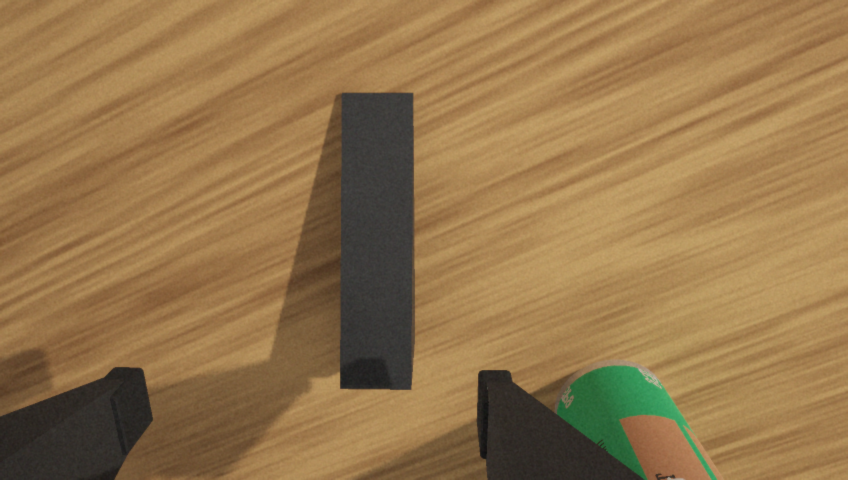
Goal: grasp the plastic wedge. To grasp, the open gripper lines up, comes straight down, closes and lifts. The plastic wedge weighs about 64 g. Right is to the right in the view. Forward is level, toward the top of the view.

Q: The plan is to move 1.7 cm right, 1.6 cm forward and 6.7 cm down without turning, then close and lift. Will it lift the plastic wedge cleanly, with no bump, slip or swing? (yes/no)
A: yes

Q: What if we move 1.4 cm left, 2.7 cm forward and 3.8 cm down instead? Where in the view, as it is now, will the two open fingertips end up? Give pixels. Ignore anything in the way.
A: (148, 271) and (434, 272)

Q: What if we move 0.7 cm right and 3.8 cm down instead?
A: (215, 336) and (489, 338)

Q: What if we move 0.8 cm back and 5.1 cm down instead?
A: (211, 336) and (468, 337)
